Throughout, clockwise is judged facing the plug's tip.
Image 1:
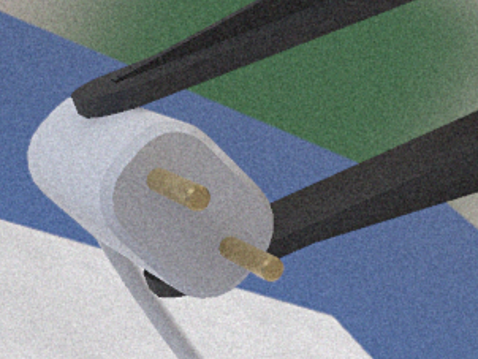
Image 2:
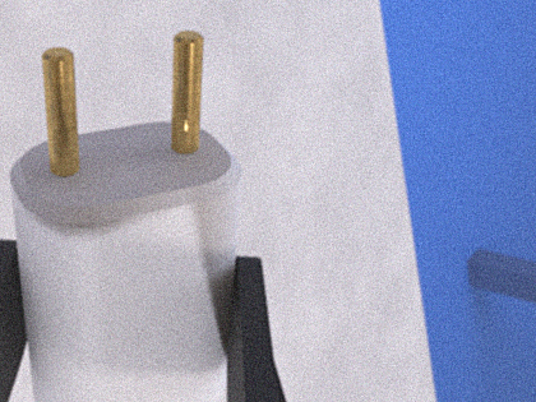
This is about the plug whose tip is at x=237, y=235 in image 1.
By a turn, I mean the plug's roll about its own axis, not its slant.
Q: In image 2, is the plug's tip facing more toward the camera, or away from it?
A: Toward

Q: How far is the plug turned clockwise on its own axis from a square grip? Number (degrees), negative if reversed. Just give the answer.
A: -26
